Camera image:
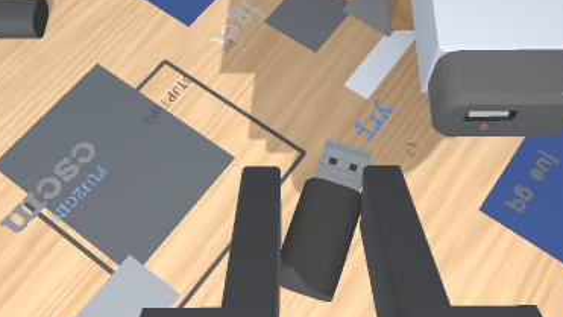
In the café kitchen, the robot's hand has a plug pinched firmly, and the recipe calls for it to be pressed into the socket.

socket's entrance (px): (490, 116)
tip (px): (348, 148)
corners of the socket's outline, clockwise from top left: (467, 111), (519, 111), (512, 120), (462, 121)
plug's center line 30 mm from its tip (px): (312, 256)
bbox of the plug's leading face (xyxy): [326, 138, 372, 158]
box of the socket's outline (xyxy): [462, 111, 519, 121]
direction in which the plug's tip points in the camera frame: [0.32, -0.87, 0.38]
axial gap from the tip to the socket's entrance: 4 mm
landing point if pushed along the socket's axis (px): (348, 136)
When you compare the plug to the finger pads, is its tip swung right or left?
right
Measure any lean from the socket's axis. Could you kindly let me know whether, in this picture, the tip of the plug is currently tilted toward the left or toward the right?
The tip is tilted toward the right.
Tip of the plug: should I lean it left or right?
Left.
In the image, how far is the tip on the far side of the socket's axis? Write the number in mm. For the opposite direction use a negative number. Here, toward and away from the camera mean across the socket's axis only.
2
